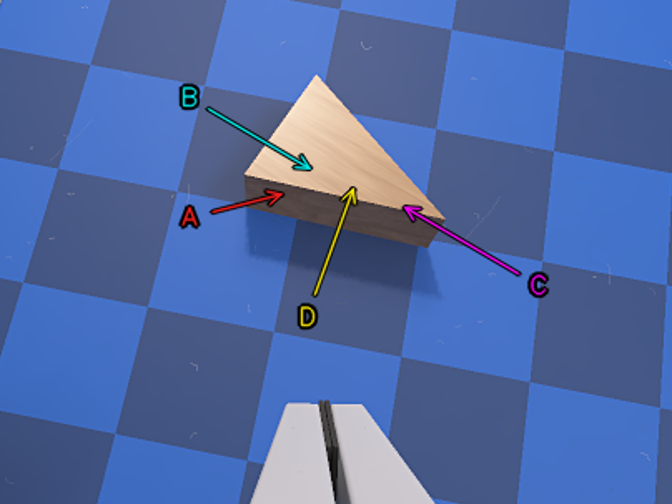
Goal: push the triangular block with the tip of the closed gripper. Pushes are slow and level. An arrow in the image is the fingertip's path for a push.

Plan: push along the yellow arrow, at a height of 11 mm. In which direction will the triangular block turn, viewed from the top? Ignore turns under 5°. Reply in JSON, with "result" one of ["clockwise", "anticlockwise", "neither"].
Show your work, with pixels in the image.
The push goes from (314, 294) to (353, 189).
In the image, it goes mostly up.
The center of mass is at (331, 172). Projected to the push's height, it's at (329, 178).
The push's line passes right of the center of mass.
Pushing up, right of the center of mass, turns it counterclockwise.
Answer: {"result": "anticlockwise"}
